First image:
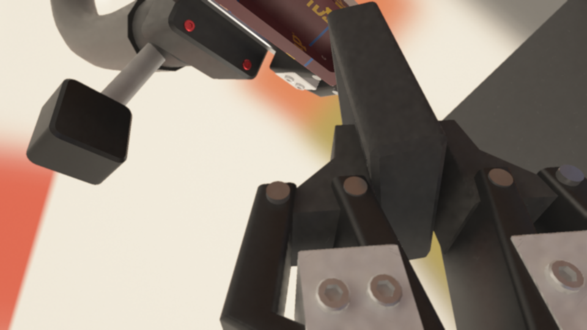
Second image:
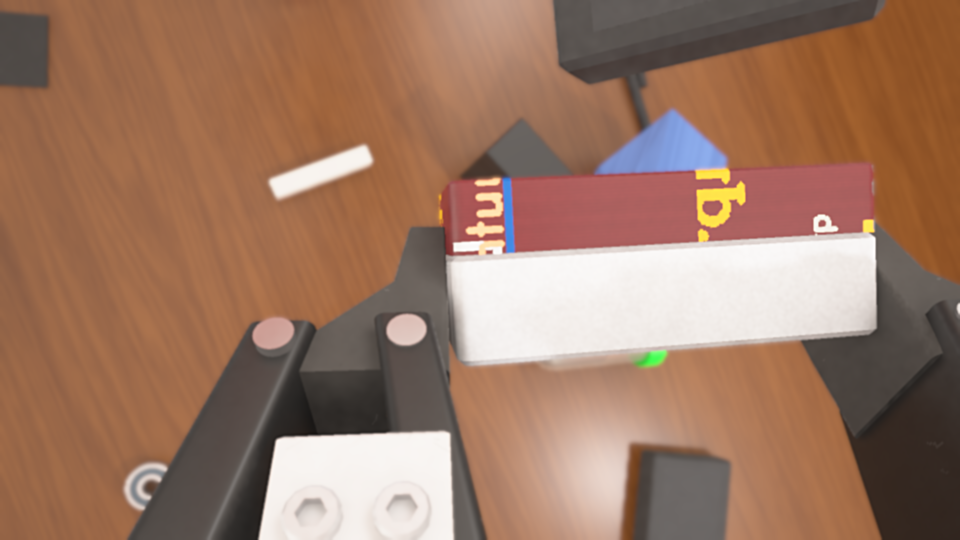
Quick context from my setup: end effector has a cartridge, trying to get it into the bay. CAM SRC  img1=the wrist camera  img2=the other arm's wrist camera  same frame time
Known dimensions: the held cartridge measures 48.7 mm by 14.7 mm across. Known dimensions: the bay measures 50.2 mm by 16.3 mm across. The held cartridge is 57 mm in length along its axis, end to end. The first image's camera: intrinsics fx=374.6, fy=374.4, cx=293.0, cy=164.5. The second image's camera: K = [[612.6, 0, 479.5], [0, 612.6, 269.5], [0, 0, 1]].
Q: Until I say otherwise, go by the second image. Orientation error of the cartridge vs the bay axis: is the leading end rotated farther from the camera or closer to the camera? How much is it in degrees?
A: closer, 1°
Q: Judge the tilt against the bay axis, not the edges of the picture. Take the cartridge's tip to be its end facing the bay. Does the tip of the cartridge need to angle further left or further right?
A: Further left
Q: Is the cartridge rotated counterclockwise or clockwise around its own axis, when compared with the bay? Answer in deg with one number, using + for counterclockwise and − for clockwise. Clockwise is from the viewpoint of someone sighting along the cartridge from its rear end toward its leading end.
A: -36
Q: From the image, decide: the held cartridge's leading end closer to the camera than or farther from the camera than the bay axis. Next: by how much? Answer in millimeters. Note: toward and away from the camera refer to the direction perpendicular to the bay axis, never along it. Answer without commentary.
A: farther, 12.1 mm
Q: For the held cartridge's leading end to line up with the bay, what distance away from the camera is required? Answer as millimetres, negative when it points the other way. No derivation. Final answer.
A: -12.1
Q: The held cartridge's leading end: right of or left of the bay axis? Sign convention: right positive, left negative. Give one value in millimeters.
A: 11.8
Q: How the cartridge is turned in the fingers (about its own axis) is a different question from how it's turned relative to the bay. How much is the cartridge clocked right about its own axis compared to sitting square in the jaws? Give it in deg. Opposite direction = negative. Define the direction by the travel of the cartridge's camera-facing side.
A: 13
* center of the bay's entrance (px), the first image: (303, 23)
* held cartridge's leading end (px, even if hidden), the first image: (357, 73)
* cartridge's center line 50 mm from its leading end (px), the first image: (398, 192)
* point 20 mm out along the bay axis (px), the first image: (310, 57)
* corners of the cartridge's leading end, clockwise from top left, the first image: (331, 13), (371, 3), (377, 120), (346, 126)
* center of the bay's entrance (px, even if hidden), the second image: (636, 180)
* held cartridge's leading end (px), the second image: (710, 47)
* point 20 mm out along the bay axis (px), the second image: (631, 47)
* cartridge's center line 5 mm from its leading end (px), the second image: (707, 17)
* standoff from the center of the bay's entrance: 21.5 mm
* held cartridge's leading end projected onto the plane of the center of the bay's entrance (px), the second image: (715, 179)
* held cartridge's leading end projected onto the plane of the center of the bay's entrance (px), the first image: (345, 37)
